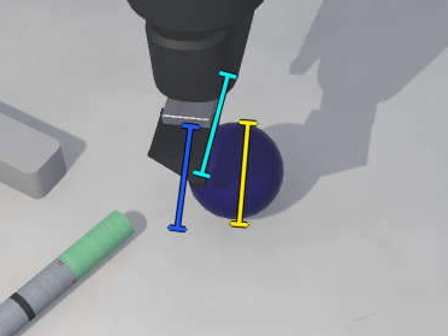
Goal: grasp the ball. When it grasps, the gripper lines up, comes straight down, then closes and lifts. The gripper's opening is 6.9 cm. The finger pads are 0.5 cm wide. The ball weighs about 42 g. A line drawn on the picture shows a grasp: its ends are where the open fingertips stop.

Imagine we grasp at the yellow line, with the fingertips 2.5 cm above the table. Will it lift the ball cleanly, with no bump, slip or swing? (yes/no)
yes
